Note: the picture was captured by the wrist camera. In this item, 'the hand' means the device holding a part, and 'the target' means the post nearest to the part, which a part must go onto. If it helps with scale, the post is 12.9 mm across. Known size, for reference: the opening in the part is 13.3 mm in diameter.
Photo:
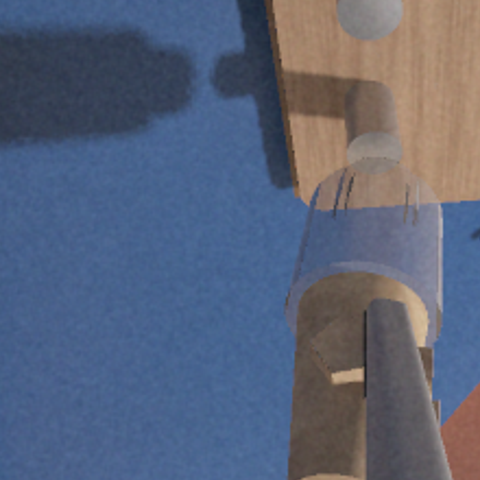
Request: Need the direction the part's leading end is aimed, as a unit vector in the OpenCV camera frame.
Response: [0.10, -0.62, 0.78]
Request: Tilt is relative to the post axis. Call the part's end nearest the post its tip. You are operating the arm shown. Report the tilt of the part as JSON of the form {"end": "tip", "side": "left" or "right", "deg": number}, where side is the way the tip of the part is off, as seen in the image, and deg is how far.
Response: {"end": "tip", "side": "right", "deg": 8}
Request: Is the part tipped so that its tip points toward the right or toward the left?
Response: Its tip points toward the right.
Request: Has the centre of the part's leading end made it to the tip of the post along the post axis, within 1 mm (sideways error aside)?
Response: no
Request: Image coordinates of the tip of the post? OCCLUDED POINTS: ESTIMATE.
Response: (374, 153)
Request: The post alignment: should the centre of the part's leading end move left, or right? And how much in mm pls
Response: 0 mm
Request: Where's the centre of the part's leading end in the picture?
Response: (378, 189)
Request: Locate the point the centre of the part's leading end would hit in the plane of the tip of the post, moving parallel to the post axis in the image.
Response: (374, 153)
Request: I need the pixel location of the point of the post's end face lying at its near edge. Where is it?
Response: (372, 131)
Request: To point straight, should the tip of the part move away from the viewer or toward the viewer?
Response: toward
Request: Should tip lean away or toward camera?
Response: toward
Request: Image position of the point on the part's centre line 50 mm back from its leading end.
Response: (355, 375)
